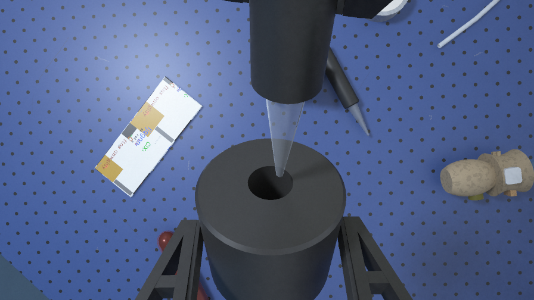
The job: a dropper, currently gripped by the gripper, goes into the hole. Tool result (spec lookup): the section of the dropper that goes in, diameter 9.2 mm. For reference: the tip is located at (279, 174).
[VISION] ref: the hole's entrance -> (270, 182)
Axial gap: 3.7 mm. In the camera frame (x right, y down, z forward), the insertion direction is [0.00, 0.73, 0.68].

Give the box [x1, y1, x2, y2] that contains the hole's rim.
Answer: [247, 165, 293, 199]
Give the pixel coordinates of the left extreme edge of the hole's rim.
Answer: (247, 181)
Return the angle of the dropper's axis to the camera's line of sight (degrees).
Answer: 38
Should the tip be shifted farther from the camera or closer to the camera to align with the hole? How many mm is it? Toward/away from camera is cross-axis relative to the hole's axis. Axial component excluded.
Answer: 0 mm
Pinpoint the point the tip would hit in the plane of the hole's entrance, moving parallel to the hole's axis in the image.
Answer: (279, 183)
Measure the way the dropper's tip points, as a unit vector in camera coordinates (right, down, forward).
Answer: [-0.02, 0.66, 0.75]
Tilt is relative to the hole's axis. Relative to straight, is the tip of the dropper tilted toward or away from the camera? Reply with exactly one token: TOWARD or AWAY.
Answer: AWAY
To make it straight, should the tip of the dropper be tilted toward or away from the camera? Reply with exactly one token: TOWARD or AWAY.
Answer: TOWARD
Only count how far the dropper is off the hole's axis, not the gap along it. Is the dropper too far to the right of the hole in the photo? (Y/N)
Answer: Y
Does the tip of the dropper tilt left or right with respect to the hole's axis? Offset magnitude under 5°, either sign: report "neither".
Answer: neither
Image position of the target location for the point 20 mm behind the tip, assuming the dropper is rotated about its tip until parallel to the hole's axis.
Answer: (281, 114)
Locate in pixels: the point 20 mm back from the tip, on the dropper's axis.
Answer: (283, 119)
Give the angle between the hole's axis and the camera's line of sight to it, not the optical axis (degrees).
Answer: 42
